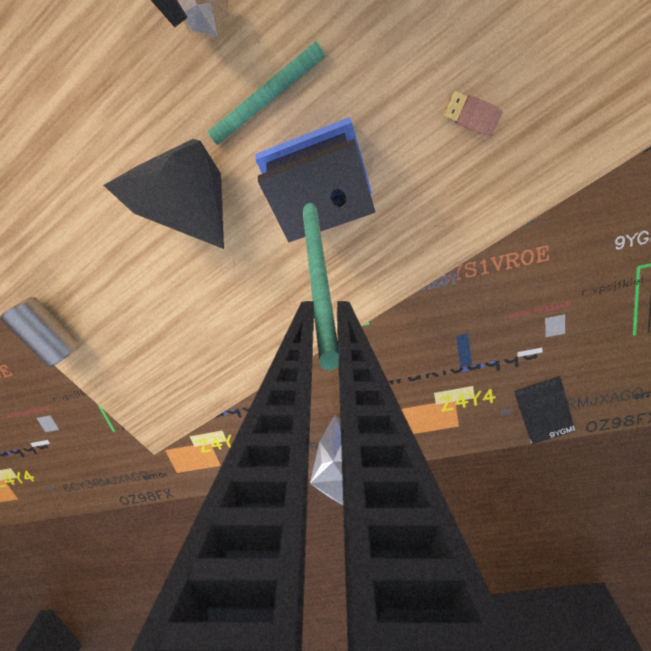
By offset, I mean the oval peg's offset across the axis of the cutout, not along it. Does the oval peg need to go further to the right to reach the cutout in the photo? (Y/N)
Y
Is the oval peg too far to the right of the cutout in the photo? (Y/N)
N
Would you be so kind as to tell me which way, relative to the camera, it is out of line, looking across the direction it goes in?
Toward the camera
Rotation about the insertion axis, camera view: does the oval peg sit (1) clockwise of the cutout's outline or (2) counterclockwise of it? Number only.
1
